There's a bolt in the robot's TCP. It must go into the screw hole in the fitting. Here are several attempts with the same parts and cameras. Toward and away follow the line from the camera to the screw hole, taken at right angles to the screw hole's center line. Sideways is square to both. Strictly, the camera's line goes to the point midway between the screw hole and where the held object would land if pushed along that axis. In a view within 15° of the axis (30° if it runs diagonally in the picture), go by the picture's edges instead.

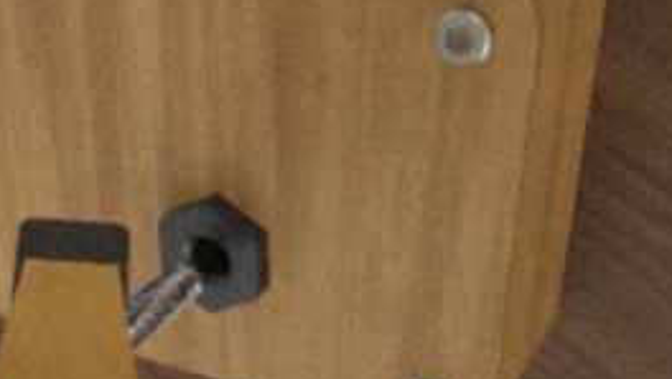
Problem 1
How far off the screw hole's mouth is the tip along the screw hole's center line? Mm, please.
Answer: 4.5 mm

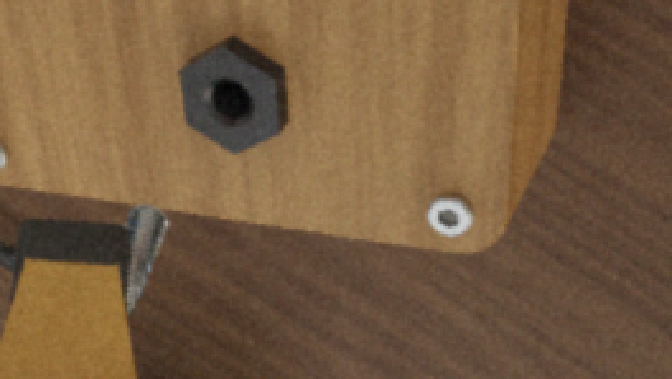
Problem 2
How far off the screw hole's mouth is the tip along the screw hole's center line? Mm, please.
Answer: 21.1 mm

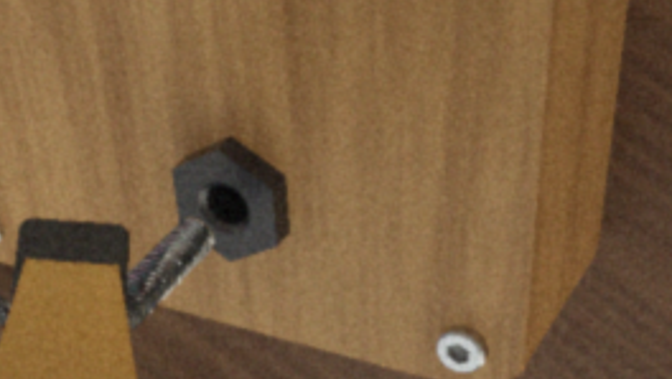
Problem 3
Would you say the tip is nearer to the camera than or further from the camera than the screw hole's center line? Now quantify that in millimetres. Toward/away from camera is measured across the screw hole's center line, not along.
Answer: nearer, 0.2 mm
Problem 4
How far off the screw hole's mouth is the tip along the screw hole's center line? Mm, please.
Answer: 5.1 mm
